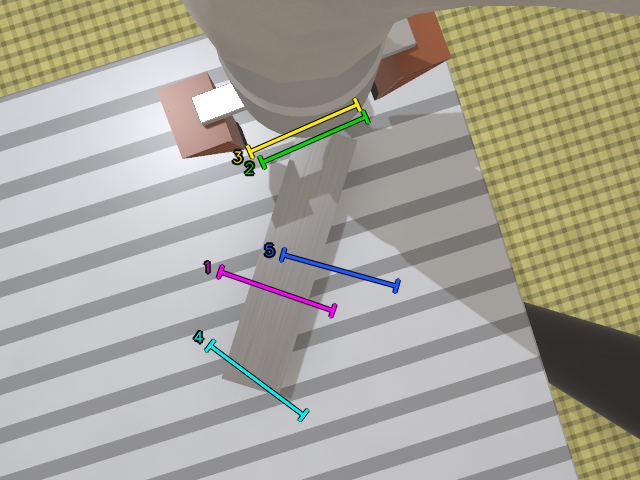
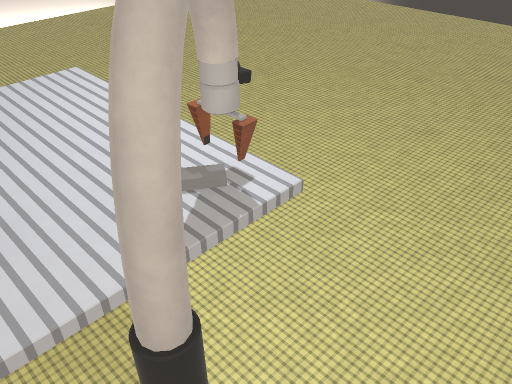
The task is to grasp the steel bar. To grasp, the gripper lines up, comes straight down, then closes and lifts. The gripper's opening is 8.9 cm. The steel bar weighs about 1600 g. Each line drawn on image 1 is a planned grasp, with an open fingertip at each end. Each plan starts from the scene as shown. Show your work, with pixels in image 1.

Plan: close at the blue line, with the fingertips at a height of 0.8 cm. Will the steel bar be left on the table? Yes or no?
Open fingertips: [282, 254] and [396, 286]
Way in: a finger hits the steel bar at [277, 264].
Answer: Yes

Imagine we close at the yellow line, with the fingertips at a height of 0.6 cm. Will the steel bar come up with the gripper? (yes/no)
Open fingertips: [250, 151] and [357, 104]
Way in: clear.
The fingers overlap it by 1.8 cm from their tips.
They meet a corner or a slope.
That's too steep for friction to hold.
Answer: no
